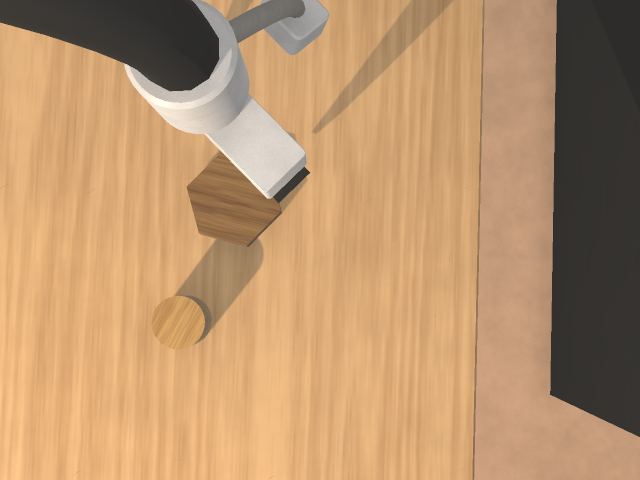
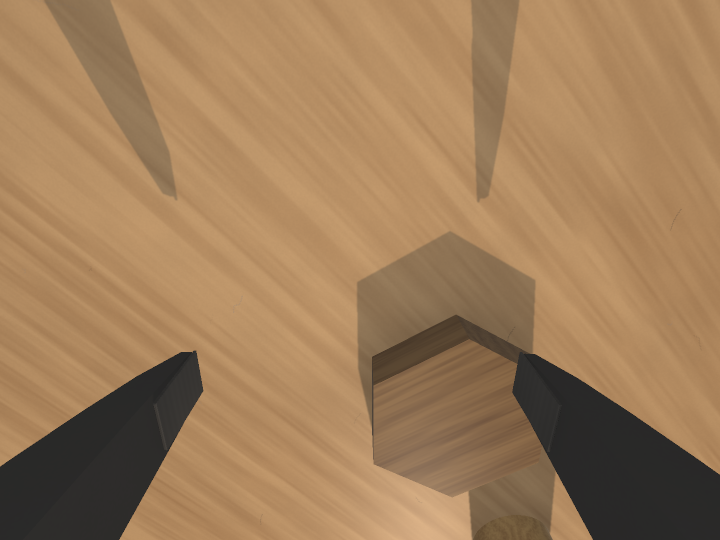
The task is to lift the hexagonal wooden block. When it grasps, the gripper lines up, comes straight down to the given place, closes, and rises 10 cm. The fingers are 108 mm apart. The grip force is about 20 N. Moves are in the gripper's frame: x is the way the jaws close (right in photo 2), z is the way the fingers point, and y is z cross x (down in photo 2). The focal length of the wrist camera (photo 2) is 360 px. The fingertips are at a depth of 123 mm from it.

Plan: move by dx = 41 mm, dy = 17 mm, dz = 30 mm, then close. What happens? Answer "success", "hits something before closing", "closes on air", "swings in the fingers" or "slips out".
success

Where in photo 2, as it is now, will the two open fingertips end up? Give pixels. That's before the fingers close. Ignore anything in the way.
(328, 362) and (574, 363)

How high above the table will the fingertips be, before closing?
3 mm

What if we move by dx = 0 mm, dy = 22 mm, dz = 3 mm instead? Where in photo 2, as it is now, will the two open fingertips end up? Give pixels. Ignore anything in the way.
(212, 417) and (503, 418)
